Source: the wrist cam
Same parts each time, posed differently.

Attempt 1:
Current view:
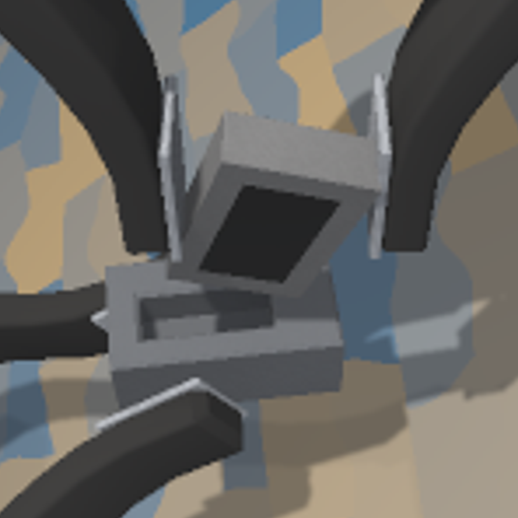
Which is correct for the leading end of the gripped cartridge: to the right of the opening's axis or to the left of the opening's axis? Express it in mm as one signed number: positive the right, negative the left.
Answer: 5.5
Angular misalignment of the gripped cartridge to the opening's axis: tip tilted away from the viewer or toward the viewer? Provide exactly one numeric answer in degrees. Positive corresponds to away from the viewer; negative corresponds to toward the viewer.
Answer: 12
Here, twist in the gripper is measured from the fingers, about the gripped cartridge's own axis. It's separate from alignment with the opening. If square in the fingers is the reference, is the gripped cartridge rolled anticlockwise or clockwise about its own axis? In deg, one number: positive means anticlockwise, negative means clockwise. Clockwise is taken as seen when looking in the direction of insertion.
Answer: -2
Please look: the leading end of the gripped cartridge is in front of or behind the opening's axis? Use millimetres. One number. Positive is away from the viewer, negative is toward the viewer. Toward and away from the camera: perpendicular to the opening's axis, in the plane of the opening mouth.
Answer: -1.5
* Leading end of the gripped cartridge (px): [233, 266]

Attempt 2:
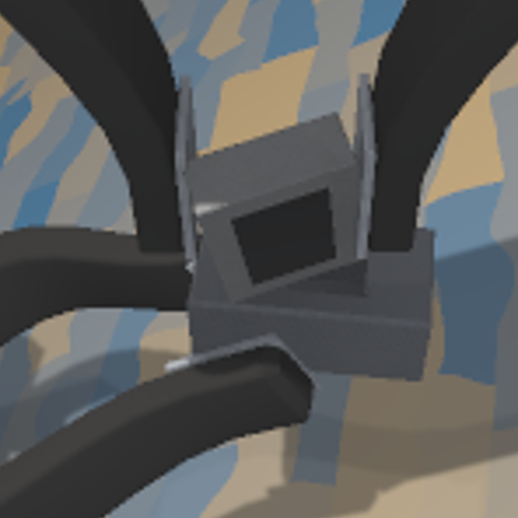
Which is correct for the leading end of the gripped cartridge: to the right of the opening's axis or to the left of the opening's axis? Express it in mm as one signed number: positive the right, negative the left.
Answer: -1.7
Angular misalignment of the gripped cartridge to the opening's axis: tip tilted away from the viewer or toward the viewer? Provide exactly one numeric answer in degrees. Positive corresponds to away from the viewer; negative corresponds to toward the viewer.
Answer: 21
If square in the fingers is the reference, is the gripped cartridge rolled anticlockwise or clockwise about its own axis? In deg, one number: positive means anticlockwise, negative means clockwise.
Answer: 17
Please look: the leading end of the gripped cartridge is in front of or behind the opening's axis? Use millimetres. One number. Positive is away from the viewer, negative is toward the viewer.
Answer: -2.2
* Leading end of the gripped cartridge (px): [288, 259]

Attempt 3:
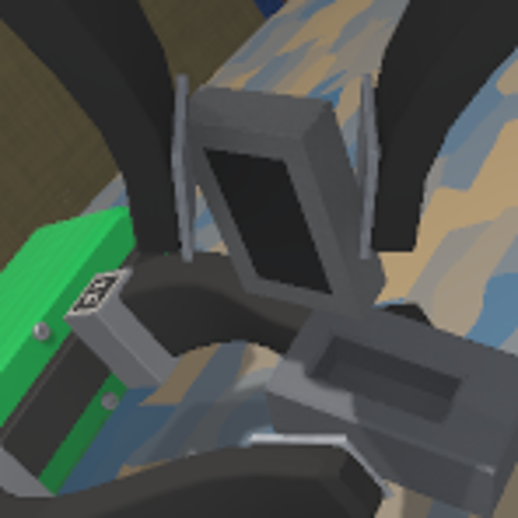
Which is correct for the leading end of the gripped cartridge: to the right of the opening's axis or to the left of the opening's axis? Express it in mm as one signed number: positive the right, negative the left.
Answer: -10.1
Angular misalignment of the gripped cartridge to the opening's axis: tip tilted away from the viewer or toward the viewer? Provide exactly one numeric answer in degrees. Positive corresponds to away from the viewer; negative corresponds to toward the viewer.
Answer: -5
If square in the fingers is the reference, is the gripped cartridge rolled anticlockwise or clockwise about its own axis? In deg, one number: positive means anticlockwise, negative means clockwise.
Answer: -31
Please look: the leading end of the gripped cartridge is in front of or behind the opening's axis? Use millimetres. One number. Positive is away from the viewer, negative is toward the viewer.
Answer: 11.9
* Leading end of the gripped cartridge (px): [315, 287]

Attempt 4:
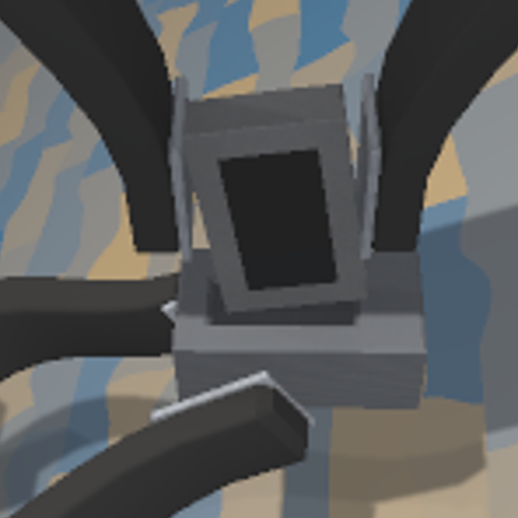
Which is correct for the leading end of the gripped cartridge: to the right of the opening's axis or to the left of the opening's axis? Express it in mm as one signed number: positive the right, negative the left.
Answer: 2.2
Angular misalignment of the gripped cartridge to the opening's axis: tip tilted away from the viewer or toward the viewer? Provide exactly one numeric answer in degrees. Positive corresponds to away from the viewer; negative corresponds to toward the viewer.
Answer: -1
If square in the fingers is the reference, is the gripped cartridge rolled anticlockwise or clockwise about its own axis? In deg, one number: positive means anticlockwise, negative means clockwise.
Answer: 0
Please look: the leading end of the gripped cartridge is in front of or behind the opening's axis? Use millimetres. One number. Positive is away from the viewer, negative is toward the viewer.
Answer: 1.2
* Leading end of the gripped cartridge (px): [296, 287]
